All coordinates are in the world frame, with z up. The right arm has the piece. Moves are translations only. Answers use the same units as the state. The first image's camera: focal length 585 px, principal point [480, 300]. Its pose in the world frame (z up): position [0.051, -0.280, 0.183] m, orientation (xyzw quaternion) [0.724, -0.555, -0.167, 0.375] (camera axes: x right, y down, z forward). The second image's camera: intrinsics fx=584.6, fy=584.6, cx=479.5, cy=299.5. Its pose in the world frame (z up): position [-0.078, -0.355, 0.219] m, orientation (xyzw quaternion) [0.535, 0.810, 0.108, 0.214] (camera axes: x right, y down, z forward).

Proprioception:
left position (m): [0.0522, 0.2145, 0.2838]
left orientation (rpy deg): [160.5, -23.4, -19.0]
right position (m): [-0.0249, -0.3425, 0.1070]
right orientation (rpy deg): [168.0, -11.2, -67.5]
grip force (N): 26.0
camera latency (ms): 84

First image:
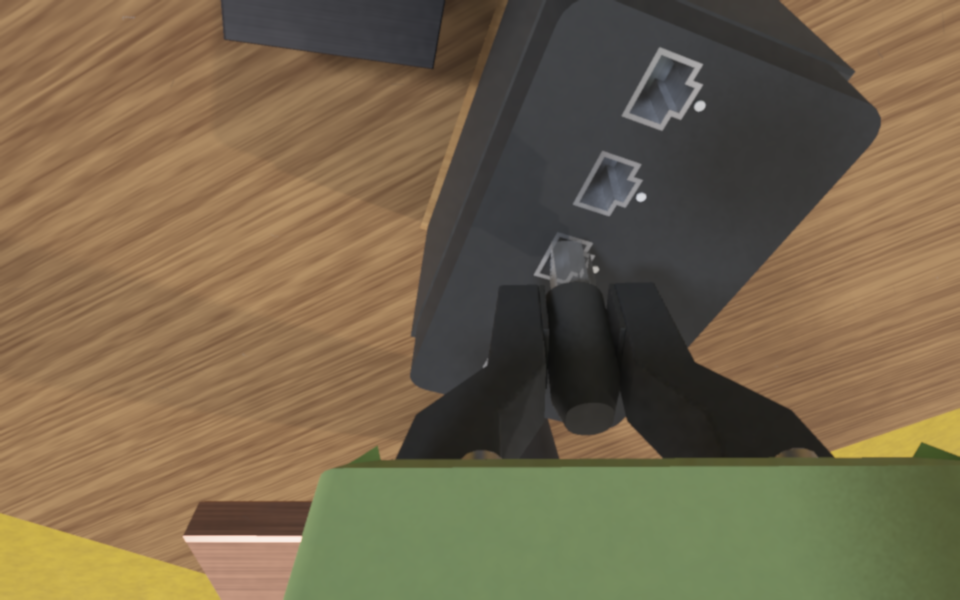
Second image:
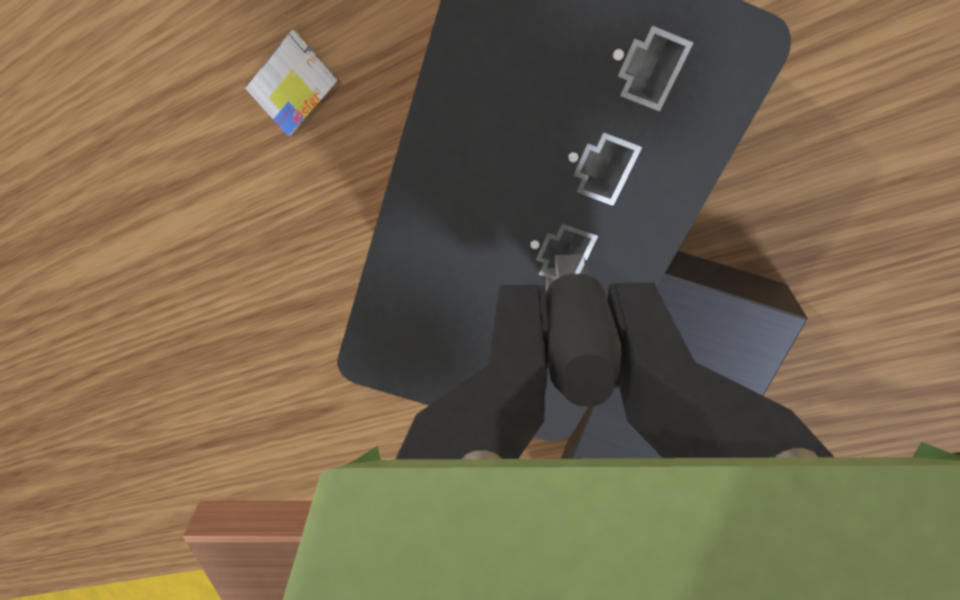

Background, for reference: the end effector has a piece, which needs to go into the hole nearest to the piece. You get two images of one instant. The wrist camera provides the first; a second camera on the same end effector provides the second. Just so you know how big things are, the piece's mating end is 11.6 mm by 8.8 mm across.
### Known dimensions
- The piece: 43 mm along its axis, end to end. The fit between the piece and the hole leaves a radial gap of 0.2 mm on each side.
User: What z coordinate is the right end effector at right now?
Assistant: 0.1070

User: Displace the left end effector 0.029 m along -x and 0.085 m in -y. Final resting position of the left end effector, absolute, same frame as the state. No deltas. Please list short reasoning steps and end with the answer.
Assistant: Now at [0.0522, 0.2145, 0.2838]
Move by [-0.0290, -0.0850, 0.0000]
x: 0.0522 - 0.0290 = 0.0232
y: 0.2145 - 0.0850 = 0.1295
z: 0.2838 + 0.0000 = 0.2838
Answer: [0.0232, 0.1295, 0.2838]

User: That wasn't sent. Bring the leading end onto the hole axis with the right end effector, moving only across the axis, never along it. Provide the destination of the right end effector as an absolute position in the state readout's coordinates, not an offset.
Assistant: [-0.0282, -0.3438, 0.1073]
